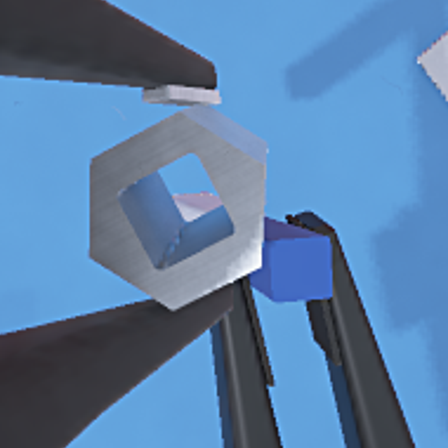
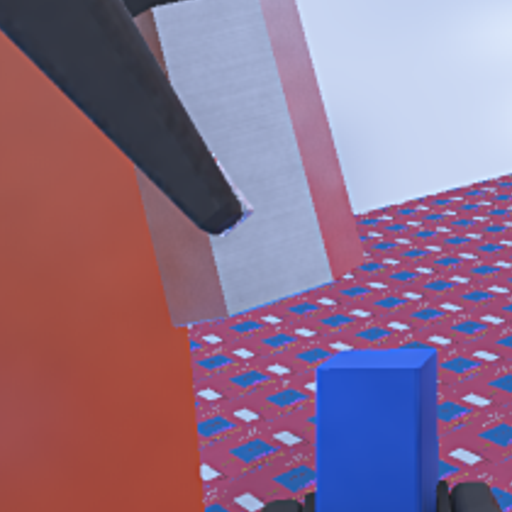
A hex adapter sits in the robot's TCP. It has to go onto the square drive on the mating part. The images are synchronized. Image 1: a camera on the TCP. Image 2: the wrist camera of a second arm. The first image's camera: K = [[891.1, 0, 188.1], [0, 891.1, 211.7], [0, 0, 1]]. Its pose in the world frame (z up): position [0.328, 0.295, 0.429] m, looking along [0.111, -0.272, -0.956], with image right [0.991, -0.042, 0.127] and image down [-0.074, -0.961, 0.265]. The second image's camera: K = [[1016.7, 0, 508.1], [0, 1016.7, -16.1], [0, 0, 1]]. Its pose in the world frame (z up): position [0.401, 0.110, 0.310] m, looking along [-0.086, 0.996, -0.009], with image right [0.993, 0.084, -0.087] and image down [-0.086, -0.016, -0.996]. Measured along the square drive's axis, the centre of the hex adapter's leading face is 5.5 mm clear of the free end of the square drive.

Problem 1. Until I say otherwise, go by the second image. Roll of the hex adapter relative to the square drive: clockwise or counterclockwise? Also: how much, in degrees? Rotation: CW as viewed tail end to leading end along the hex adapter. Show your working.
Across its leading end, its midline runs from (179,326) to (361,265)
Matched to the square drive, that would run from (187,320) to (359,269)
So it's rolled about 25° counterclockwise
Final answer: 25° counterclockwise
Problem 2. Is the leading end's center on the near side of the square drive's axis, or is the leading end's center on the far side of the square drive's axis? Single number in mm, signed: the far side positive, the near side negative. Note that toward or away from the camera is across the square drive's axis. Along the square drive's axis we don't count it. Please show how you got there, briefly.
The second image: leading end at (273,294), square drive at (379,358)
The first image: leading end at (200,177), square drive at (301,269)
Let g be the gap along the axis, d the offset away from the second image's camera, and s the offset to the right in the second image
s ≈ -14.1 mm
In the second image it looks 9.5 mm out along the axis: 0.99 g + 0.17 d + 0.01 s = 9.5
In the first image it looks -24.7 mm out along the axis: 0.31 g - 0.68 d + 0.66 s = -24.7
Solving: g = 5.4 mm, d = 25.1 mm
Final answer: 25.1
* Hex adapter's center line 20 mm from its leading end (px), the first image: (190,191)
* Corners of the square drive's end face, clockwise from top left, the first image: (269,240), (330,235), (333,297), (272,303)
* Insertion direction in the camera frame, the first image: [-0.16, -0.07, 0.98]
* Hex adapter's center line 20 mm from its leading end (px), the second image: (239,162)
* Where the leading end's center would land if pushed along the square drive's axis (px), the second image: (272,333)
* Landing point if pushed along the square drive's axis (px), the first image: (195,176)
